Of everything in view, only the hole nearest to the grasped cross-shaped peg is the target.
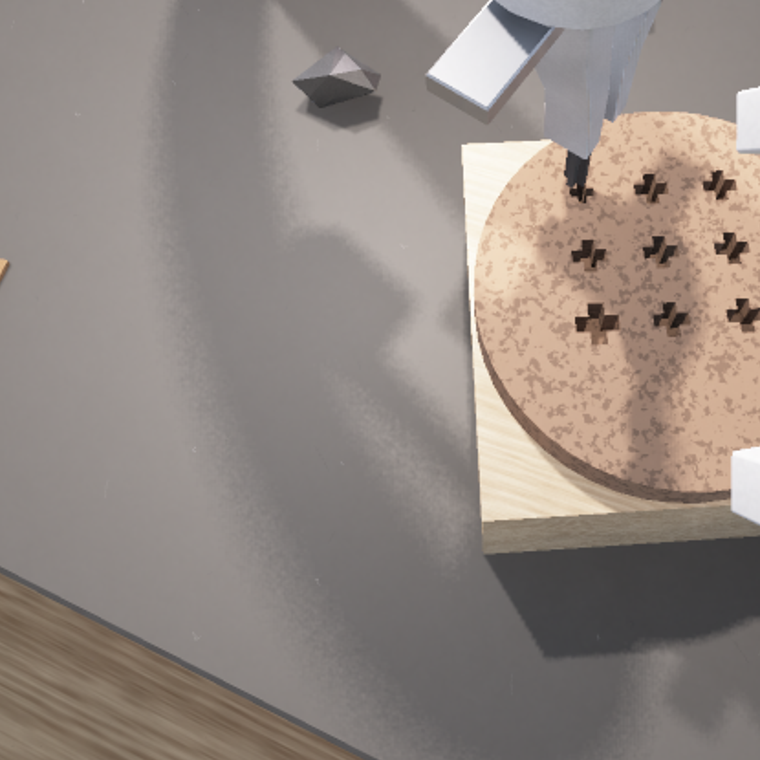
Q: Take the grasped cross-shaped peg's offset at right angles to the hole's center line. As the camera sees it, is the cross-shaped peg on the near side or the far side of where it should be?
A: the far side

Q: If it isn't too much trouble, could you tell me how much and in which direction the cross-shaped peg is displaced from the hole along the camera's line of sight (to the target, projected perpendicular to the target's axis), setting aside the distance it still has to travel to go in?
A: 2.9 mm away from the camera

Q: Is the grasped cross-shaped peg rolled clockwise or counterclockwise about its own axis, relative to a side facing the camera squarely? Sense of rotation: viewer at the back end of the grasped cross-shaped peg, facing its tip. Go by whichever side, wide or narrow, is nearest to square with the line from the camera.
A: clockwise

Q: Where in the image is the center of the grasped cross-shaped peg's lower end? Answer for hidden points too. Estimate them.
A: [574, 179]

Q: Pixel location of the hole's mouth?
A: [581, 192]

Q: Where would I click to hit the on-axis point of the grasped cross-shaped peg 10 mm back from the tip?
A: [577, 163]

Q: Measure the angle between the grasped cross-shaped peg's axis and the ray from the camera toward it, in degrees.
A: 31

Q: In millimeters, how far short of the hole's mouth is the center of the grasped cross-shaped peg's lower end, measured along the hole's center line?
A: 2.4 mm

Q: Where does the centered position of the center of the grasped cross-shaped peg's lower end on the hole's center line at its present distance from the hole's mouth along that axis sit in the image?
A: [582, 188]

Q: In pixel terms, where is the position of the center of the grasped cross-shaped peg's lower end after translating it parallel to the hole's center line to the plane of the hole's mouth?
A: [574, 183]

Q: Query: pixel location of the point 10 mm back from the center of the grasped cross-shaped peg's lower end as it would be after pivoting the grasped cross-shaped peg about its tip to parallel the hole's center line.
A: [577, 164]
